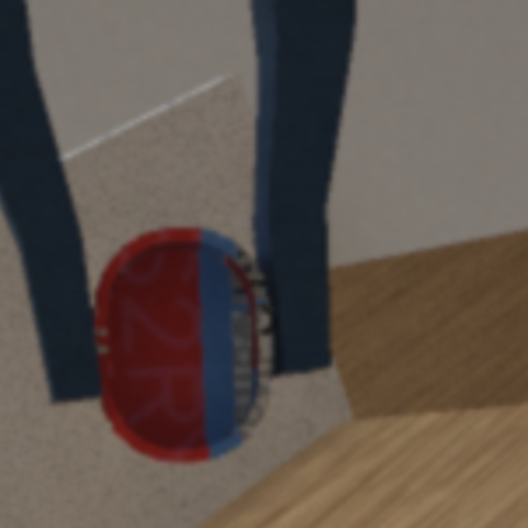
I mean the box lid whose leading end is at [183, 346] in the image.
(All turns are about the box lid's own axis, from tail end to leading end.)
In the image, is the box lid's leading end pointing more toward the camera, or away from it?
toward

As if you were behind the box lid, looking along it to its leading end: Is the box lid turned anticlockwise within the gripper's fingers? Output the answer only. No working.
yes

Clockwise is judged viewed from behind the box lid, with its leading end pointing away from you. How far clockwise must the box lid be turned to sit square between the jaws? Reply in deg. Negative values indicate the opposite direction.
4

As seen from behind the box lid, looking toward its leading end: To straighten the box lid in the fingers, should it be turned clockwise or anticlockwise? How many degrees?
clockwise, 4 deg

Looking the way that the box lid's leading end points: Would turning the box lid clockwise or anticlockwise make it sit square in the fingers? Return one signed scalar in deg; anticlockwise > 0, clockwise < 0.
-4
